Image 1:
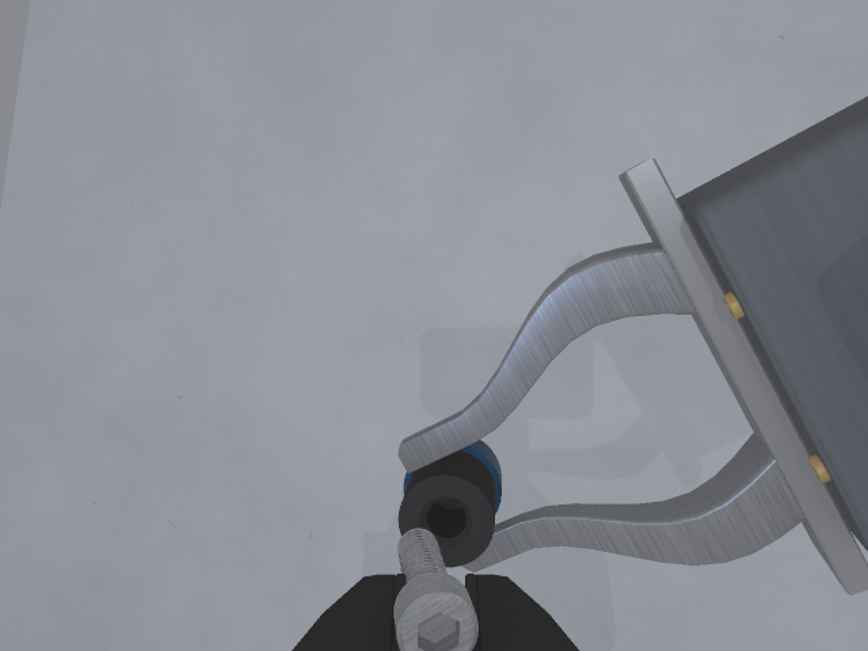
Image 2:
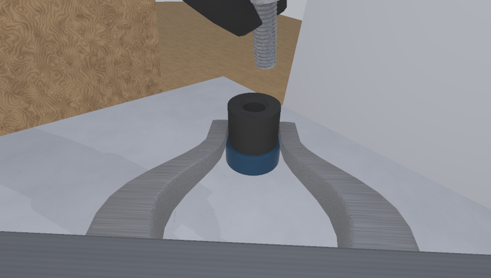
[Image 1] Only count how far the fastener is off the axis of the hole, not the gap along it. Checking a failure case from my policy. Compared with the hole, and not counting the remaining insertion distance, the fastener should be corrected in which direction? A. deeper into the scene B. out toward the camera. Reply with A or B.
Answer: A

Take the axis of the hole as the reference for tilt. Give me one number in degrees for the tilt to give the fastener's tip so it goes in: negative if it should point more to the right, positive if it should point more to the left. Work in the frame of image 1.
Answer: -12°

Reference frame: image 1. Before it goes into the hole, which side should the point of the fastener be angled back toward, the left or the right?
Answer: It should be angled back toward the right.

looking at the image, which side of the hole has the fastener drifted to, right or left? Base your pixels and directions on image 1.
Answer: left

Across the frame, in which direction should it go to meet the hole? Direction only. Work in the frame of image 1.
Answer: right

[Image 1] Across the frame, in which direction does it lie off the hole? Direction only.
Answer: left

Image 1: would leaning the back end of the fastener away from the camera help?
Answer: yes

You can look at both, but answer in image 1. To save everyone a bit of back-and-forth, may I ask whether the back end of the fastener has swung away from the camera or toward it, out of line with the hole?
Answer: Toward
